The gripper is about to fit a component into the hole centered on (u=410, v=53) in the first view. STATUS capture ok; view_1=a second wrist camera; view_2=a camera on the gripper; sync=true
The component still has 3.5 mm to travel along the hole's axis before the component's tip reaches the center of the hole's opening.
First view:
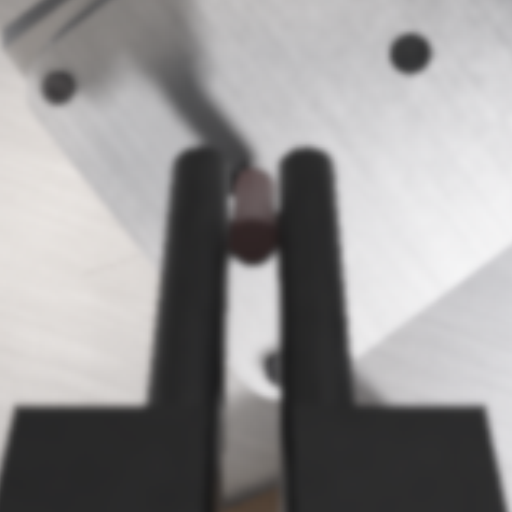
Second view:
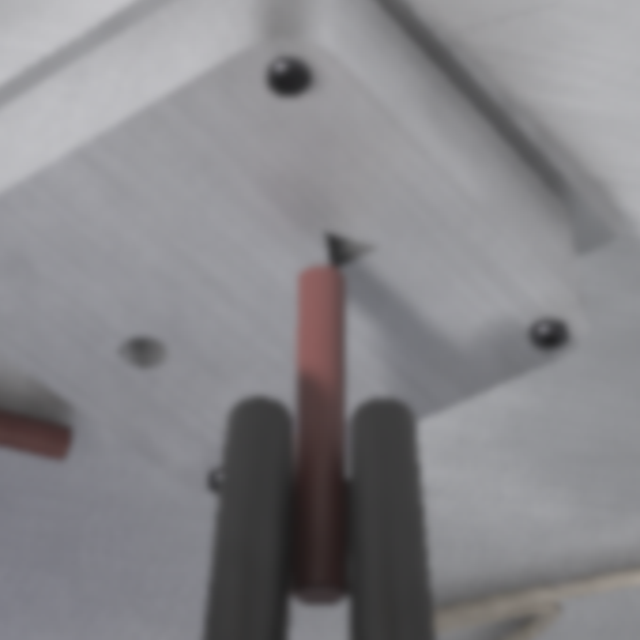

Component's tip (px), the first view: [255, 187]
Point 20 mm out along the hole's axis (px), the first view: [429, 89]
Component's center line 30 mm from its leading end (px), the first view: [253, 230]
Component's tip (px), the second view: [321, 277]
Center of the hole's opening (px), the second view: [144, 352]
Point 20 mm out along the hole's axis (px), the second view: [126, 493]
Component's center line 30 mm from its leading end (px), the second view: [320, 532]
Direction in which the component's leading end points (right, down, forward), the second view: [0.00, -0.75, 0.66]
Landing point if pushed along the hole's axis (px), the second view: [321, 254]
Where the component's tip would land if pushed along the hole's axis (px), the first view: [255, 179]

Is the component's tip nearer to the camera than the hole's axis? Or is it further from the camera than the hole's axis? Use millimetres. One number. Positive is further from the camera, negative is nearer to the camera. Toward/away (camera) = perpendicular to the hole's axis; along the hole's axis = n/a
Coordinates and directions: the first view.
+13

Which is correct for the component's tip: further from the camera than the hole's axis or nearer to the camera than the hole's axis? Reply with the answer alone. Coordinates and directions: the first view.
Further

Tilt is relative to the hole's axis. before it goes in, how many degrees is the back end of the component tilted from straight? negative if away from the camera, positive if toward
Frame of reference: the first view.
+9°

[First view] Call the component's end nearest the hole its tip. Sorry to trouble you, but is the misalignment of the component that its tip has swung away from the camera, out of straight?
Yes

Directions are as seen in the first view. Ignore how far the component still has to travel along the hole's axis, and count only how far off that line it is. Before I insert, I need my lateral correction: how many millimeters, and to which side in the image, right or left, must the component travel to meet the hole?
25 mm, right

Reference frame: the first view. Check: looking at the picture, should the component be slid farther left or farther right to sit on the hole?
Farther right

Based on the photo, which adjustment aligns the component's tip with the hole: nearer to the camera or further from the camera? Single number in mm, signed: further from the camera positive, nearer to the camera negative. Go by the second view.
+20

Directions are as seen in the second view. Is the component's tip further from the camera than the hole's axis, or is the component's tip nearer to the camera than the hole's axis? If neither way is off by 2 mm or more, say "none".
Nearer

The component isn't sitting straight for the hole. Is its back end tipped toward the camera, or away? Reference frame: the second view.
Away

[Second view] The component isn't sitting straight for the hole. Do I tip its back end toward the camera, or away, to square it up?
Toward
